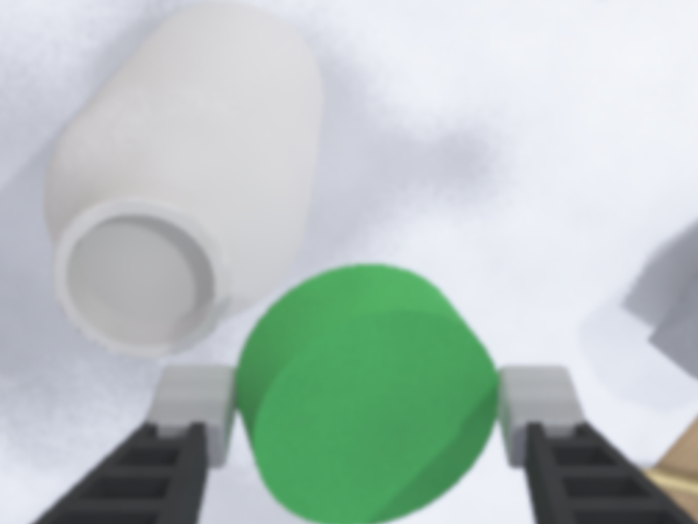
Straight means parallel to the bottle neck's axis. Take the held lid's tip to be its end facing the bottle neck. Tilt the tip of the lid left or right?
Right

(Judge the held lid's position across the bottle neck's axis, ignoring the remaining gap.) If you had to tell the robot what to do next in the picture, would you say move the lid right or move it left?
I'd say move it left.

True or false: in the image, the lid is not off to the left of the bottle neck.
True
